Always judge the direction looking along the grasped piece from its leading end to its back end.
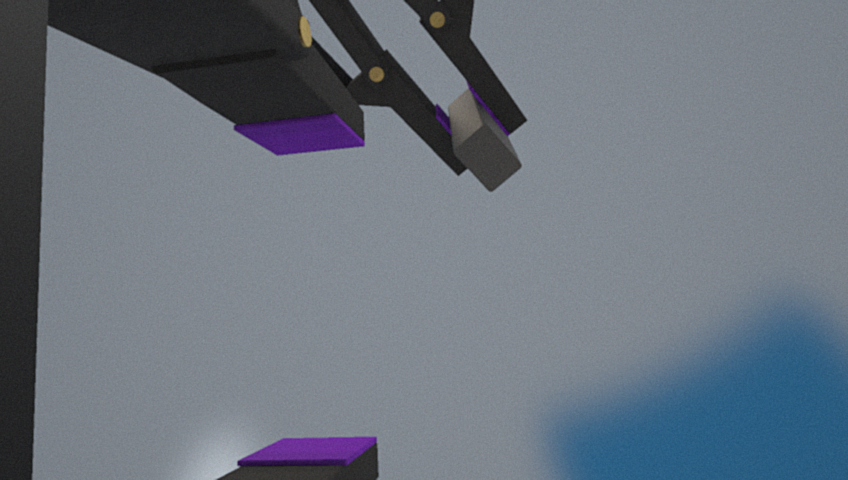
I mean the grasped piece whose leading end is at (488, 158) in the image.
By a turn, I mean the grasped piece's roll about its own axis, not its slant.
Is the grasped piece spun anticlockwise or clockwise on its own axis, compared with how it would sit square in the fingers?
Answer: Anticlockwise
